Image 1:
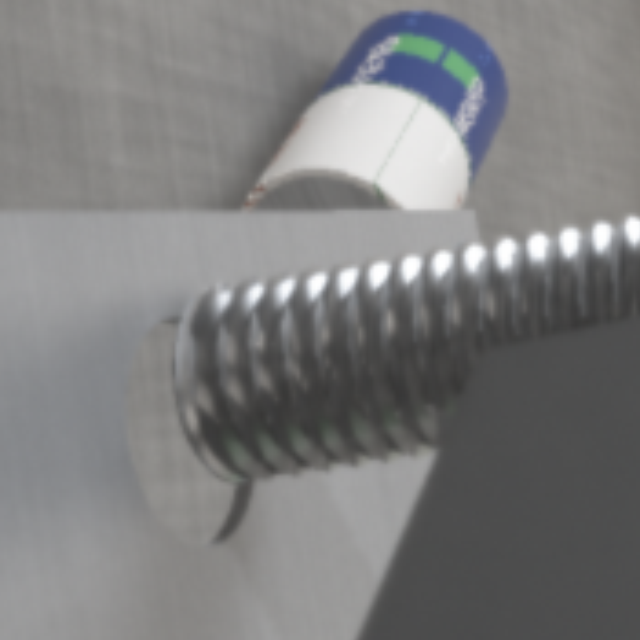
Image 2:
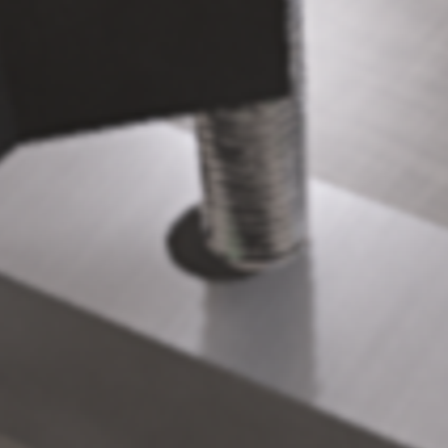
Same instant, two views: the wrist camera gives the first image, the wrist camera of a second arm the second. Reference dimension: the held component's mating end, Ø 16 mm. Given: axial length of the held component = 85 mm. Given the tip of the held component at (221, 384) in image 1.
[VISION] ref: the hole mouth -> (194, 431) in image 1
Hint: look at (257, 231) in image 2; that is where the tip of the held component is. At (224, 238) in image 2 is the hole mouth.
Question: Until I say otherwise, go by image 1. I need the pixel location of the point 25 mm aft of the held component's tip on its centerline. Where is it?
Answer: (525, 336)

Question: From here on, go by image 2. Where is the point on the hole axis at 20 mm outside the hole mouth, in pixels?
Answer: (214, 141)

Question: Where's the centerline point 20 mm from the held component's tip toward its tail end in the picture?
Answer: (251, 139)

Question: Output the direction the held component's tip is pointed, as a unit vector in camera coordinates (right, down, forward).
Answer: [0.00, 0.65, 0.76]

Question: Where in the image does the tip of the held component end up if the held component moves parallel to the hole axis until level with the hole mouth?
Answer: (258, 234)

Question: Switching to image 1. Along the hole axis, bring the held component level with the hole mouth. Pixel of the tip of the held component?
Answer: (214, 386)

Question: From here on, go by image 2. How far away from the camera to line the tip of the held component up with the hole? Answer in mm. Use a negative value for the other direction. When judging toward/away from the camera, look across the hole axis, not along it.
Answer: 0

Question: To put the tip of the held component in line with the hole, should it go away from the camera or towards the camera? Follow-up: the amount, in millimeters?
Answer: 0 mm

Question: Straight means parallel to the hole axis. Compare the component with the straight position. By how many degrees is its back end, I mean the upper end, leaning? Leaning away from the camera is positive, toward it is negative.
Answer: -3.6°

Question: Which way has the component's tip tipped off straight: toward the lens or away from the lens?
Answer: Away from the lens, by 3.6°.

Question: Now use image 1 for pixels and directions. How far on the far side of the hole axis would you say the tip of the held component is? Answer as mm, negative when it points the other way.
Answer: 4

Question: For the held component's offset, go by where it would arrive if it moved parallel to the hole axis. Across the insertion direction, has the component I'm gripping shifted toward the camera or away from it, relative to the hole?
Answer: It has shifted away from the camera.
